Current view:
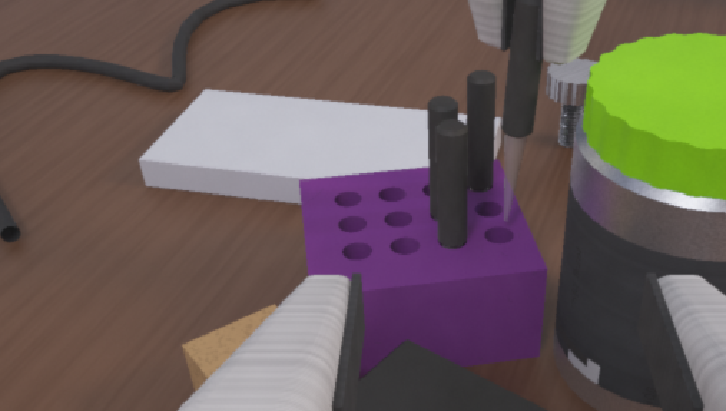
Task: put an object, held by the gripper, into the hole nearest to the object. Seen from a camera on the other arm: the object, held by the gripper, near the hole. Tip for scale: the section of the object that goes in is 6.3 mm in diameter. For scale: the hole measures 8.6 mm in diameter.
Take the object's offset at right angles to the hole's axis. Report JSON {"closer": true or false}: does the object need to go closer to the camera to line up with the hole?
{"closer": true}
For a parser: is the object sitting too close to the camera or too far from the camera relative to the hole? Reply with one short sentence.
It is too far from the camera.
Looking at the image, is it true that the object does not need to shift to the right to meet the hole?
Yes
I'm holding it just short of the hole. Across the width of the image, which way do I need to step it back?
To the left.
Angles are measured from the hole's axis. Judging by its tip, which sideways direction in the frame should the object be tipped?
Right
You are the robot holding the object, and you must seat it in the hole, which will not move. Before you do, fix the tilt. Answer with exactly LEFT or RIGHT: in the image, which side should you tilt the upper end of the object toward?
LEFT
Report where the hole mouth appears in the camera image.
(499, 235)
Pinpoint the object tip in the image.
(505, 219)
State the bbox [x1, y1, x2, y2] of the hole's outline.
[484, 226, 513, 243]
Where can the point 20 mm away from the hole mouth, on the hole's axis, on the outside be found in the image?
(501, 176)
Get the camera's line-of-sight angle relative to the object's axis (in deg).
55 deg
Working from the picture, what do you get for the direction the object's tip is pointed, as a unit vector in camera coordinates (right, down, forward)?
[-0.05, 0.73, 0.69]
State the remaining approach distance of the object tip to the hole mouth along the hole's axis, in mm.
3.7 mm
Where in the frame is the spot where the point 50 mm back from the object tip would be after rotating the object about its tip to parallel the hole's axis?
(513, 55)
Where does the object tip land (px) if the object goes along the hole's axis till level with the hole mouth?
(505, 230)
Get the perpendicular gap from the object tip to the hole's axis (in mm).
3.1 mm
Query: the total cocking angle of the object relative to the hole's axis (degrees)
4 deg
